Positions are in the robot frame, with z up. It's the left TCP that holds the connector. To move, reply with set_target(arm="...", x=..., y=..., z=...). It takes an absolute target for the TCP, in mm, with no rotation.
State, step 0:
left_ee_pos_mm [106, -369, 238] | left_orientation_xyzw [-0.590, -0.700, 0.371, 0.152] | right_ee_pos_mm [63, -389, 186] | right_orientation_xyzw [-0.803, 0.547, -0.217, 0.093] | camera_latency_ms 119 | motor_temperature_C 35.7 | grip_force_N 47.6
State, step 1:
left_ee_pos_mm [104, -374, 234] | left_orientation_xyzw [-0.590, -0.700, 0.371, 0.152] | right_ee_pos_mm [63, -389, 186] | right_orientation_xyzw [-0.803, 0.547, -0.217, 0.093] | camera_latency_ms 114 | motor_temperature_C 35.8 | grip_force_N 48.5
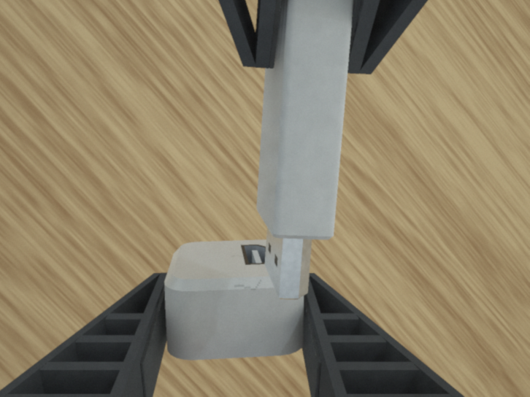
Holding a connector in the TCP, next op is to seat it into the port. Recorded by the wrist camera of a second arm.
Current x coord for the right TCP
63 mm

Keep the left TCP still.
set_target(arm="left", x=104, y=-374, z=234)

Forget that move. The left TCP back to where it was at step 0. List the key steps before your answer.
Now at [104, -374, 234]
Move by [2, 5, 4]
x: 104 + 2 = 106
y: -374 + 5 = -369
z: 234 + 4 = 238
Final answer: set_target(arm="left", x=106, y=-369, z=238)
